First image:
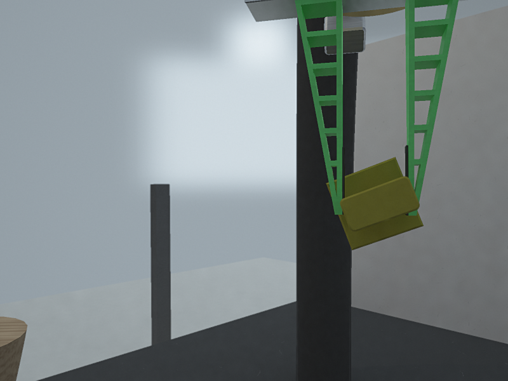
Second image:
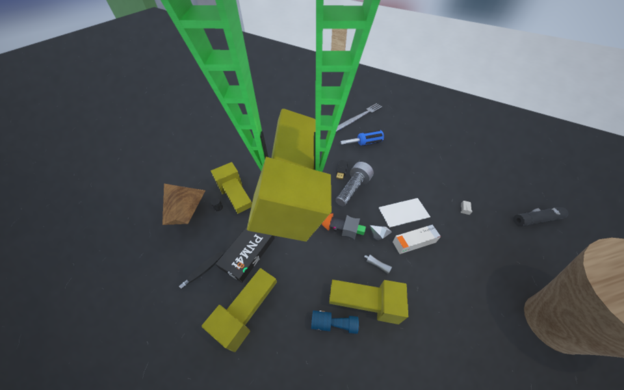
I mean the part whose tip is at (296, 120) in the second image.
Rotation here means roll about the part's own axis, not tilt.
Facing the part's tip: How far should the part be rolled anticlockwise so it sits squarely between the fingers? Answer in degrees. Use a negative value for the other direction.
-20.9

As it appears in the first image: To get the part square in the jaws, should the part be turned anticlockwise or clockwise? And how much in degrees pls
clockwise, 20.9 degrees

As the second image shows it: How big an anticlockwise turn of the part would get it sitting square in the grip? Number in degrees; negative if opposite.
20.9

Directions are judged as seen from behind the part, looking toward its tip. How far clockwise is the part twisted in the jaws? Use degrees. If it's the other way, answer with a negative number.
20.9
